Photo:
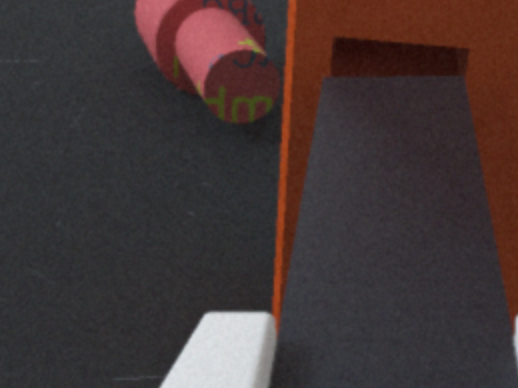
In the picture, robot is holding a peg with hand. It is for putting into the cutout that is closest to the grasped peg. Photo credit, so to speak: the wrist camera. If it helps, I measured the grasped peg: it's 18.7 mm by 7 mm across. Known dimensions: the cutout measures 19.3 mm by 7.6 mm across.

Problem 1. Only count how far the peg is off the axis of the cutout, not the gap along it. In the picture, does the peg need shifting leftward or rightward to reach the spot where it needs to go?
It needs shifting rightward.
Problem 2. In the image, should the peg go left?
No
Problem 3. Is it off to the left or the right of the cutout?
left
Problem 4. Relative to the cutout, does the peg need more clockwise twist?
Yes.
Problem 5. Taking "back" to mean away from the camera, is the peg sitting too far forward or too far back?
too far back
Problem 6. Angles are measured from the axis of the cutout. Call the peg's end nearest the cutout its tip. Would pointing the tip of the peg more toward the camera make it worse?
No
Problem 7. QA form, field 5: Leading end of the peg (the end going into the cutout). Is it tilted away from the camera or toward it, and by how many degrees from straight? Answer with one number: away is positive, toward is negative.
2°
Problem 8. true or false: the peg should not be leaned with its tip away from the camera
true
